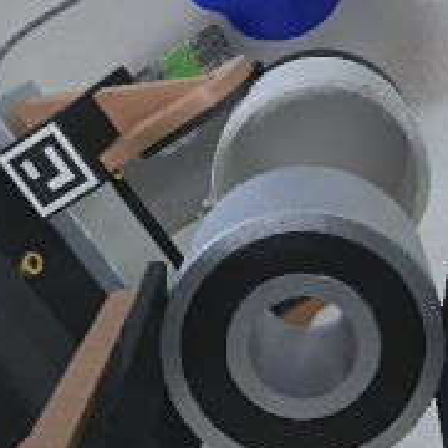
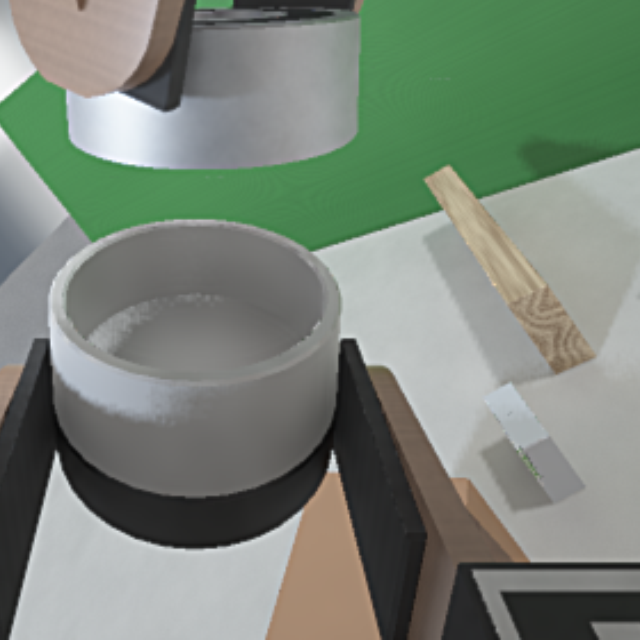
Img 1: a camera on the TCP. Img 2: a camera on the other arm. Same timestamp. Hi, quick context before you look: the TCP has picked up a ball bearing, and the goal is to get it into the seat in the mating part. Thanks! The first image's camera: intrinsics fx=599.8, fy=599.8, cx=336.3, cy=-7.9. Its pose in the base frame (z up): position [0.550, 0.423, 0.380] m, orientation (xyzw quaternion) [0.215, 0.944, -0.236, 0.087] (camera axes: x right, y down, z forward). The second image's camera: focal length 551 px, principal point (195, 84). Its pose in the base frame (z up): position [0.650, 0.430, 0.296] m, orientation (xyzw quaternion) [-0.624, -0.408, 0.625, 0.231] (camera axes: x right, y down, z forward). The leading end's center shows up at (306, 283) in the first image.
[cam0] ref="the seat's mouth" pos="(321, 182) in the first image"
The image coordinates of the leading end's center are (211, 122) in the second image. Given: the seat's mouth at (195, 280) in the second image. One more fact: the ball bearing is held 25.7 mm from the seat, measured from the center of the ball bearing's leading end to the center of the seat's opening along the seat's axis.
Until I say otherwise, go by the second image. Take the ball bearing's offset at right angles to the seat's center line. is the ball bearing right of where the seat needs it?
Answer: yes

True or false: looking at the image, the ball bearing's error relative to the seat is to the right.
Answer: True

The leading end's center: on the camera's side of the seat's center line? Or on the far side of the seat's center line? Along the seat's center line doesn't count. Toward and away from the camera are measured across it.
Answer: camera's side

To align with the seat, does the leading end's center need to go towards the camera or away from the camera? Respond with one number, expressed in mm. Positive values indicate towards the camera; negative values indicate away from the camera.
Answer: -4.2

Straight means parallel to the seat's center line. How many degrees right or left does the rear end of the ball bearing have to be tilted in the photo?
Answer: 2° right.

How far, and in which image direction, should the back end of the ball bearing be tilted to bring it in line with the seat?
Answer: 2° to the right

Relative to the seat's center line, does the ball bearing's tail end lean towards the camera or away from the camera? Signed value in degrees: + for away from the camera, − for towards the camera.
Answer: 1

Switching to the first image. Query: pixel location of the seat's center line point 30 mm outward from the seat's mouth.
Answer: (321, 275)

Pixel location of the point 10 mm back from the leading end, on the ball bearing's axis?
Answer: (304, 326)

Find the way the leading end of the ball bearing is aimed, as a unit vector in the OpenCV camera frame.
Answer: [-0.02, -0.10, 0.99]

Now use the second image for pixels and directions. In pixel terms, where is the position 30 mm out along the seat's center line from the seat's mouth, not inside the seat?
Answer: (195, 84)

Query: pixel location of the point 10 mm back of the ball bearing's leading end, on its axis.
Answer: (210, 48)

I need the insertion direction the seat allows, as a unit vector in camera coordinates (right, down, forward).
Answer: [0.00, 0.98, 0.20]

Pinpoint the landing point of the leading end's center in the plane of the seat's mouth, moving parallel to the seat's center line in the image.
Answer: (210, 296)

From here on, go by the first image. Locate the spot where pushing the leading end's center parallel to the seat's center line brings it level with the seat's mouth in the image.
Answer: (310, 203)
